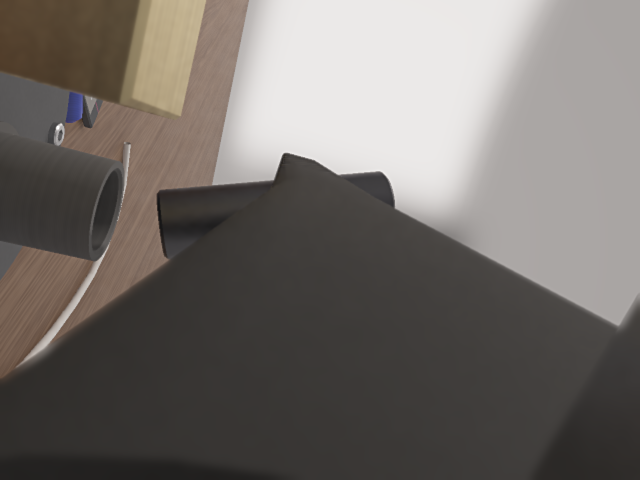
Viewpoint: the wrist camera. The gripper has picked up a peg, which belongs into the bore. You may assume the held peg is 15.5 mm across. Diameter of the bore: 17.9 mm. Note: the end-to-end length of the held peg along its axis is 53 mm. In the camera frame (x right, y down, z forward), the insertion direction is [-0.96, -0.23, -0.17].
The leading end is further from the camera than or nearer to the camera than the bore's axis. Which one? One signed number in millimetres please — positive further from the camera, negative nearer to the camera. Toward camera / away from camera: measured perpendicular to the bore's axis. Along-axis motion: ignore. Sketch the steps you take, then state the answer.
Leading end at (160, 225), bore at (108, 211)
Gap along the axis ≈ 11.3 mm
Pushed straight in, it lands at (107, 212)
Its miss has a component of 0.2 px further from the camera
Scale that way ≈ 1.15 px/mm
Offset = 0.2 / 1.15 = 0.2 mm
Final answer: 0.2
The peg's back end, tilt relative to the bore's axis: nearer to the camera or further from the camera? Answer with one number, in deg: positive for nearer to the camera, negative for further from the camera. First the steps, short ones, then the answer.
If it were straight, the peg would be seen about 82° from end-on
It's seen about 87° from end-on
Its back end leans 87 - 82 = 5° further from the camera, so its leading end points nearer to the camera
Final answer: -5
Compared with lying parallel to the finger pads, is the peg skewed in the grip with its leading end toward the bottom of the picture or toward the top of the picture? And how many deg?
Down, 17°
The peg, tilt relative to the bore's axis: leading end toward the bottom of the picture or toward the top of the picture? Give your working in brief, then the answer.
Leading end at (160, 225)
10 mm back along its center line: (207, 220)
If it were straight, that would be at (206, 235)
The difference has a component of 15.2 px toward the top of the picture
At about 4.45 px/mm, that's 15.2 / 4.45 = 3.4 mm
Its back end leans asin(3.4 / 10) = 20° that way, so its leading end points toward the bottom of the picture
Final answer: Down
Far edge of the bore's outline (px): (117, 213)
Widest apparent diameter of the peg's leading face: 63 px
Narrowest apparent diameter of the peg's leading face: 4 px
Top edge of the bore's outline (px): (118, 171)
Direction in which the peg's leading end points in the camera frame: [-0.96, 0.11, -0.24]
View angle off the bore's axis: 77°
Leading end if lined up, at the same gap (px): (161, 223)
